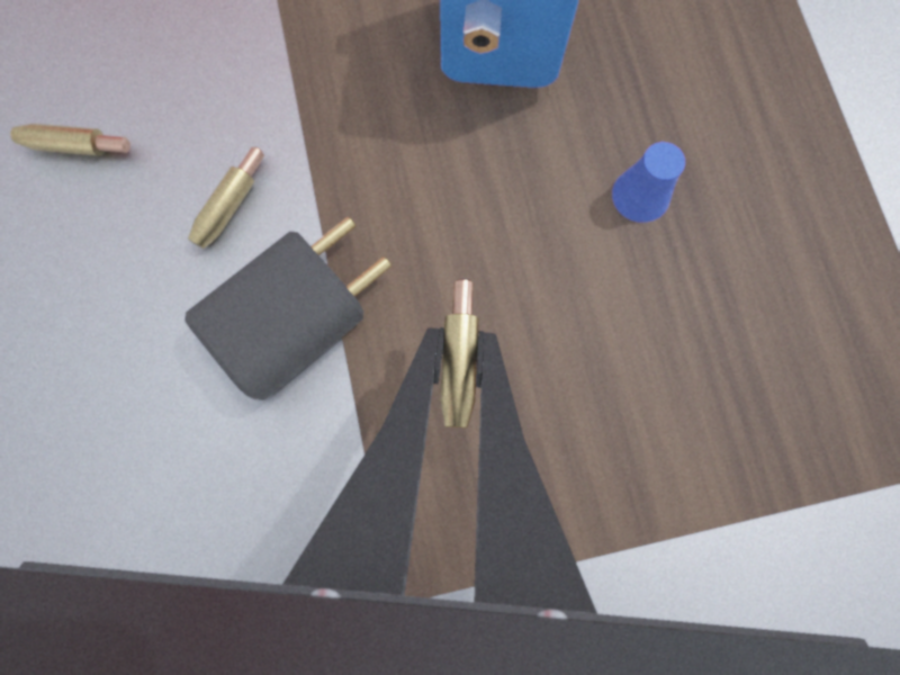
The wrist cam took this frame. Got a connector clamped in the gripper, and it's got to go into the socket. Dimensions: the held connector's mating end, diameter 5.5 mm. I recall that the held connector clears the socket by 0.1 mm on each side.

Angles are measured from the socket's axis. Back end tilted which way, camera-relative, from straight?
Away from the camera.

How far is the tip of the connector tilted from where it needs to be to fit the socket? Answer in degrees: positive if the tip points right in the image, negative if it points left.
-2°

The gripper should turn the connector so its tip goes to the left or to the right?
So the tip goes to the right.

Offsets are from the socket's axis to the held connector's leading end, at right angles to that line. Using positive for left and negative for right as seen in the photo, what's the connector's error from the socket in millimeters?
-1 mm
